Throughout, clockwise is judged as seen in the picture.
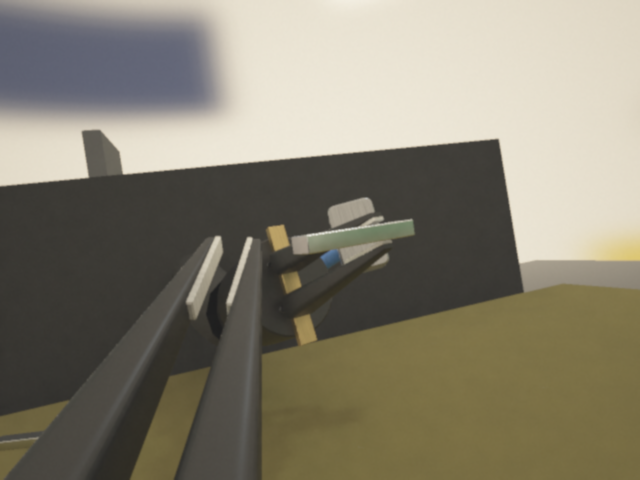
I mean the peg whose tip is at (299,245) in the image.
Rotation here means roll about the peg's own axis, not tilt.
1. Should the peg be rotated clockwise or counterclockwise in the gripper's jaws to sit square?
counterclockwise
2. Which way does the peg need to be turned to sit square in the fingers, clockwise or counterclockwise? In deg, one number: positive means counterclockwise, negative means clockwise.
16.9
